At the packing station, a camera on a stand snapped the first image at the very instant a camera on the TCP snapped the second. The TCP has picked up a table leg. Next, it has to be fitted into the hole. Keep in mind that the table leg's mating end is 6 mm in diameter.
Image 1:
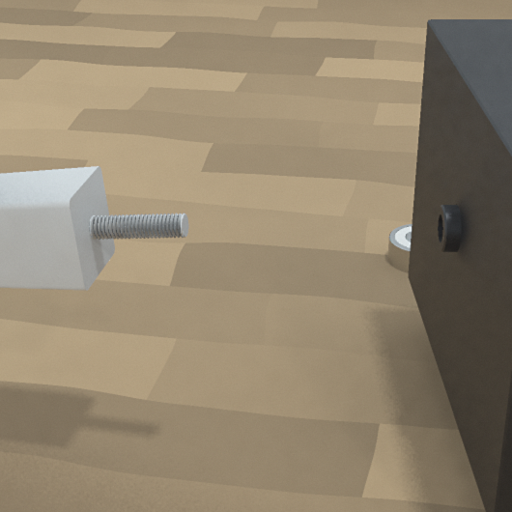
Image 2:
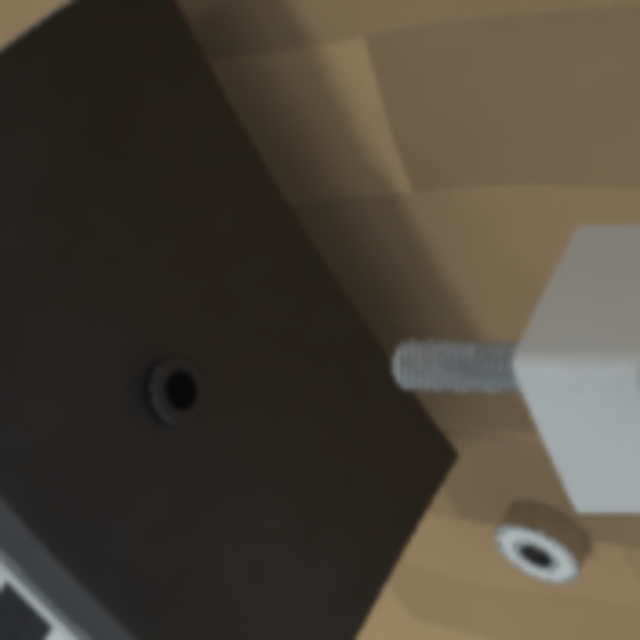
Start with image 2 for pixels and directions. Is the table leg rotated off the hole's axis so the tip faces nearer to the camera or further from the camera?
nearer
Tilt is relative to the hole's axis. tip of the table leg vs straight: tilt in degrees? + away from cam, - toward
-14°
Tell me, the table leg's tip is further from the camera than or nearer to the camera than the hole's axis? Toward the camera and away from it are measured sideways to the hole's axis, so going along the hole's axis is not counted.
nearer
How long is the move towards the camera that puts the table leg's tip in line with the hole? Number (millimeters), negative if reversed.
-2.2
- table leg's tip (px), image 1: [185, 225]
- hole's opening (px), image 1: [440, 228]
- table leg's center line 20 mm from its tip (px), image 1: [106, 227]
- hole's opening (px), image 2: [181, 390]
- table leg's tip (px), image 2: [406, 365]
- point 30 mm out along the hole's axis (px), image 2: [278, 379]
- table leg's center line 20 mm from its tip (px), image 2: [551, 367]
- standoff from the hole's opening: 61.2 mm
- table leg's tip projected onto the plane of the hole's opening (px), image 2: [170, 392]
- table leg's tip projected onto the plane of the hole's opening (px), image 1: [441, 223]
